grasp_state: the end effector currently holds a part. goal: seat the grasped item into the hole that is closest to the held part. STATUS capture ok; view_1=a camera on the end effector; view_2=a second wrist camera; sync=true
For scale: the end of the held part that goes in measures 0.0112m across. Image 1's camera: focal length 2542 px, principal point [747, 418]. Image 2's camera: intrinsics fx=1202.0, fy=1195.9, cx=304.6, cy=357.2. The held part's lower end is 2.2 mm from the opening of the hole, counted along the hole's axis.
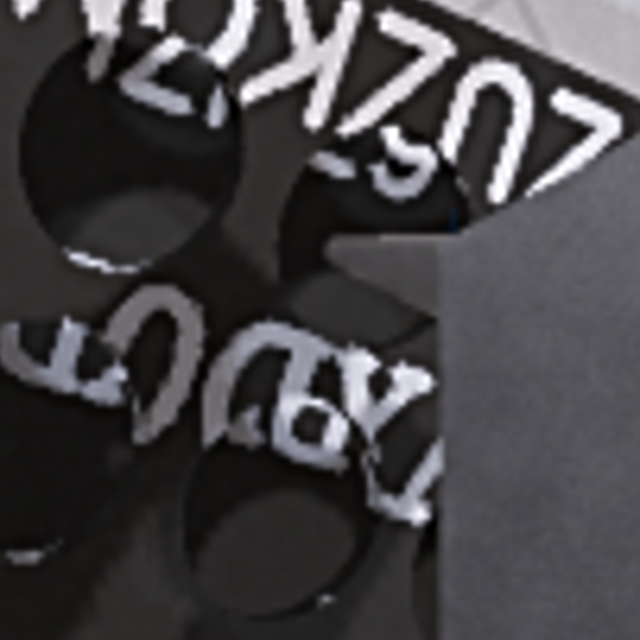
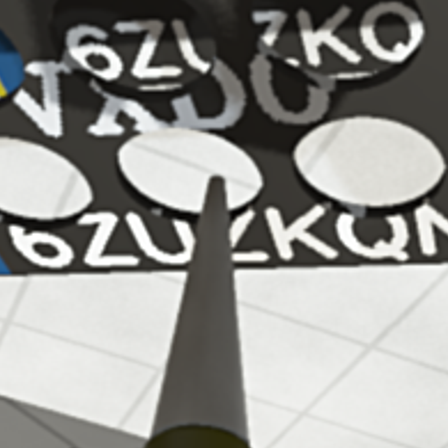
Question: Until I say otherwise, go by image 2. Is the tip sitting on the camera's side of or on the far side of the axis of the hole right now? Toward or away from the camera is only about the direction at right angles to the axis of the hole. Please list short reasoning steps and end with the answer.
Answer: Image 2: tip at [217, 180], hole at [188, 179]
Image 1: tip at [338, 251], hole at [377, 240]
Let g be the gap along the axis, d the offset away from image 2's camera, and s the offset to the right in image 2
s ≈ 3.5 mm
In image 2 it looks -0.6 mm out along the axis: 0.78 g + 0.63 d - 0.01 s = -0.6
In image 1 it looks 1.7 mm across the axis (down is positive): -0.9 d - 0.44 s = 1.7
Solving: g = 2.2 mm, d = -3.6 mm
Answer: Camera's side
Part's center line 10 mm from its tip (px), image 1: [399, 265]
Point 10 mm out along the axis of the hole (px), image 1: [446, 259]
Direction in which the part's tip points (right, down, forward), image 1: [-0.59, -0.16, 0.79]
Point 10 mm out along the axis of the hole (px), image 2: [175, 240]
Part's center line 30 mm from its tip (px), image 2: [203, 386]
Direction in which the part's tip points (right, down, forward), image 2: [0.01, -0.85, 0.52]
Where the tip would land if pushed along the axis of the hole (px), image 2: [219, 167]
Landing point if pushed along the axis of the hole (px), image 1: [324, 246]
